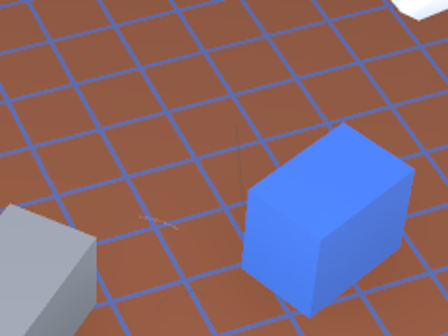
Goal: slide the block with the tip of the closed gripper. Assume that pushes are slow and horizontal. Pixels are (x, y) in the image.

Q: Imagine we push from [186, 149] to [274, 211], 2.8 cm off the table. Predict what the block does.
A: It slides, and turns counterclockwise by about 40° (seen from above).
